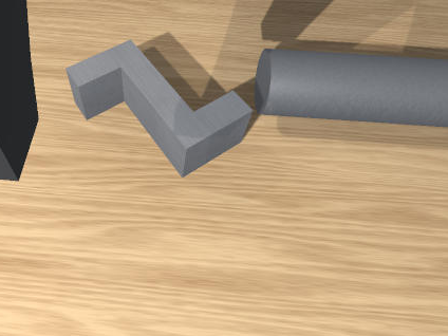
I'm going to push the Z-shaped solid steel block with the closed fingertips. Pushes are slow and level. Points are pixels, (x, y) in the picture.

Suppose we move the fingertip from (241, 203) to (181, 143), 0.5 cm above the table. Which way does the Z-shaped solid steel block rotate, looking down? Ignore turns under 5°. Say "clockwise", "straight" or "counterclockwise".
straight
